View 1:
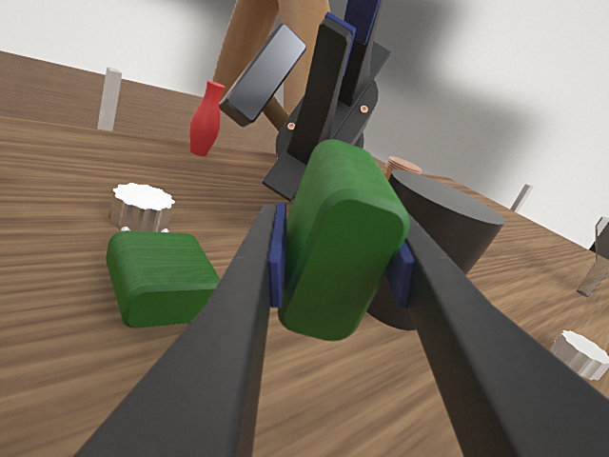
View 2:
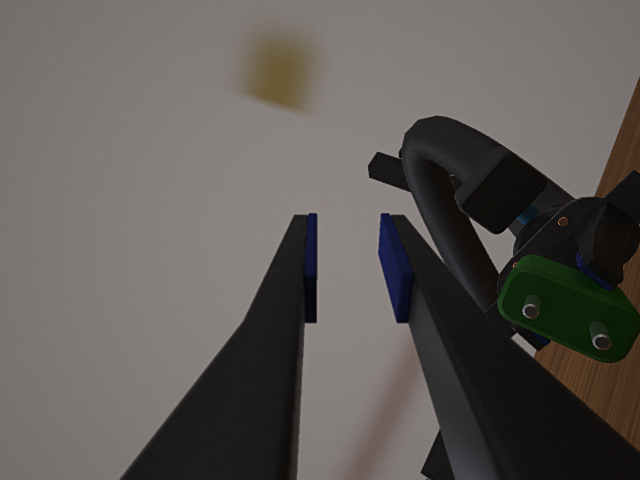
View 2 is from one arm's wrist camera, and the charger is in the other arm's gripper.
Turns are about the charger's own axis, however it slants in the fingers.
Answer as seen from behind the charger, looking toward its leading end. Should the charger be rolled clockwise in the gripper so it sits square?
no
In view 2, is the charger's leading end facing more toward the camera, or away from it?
toward
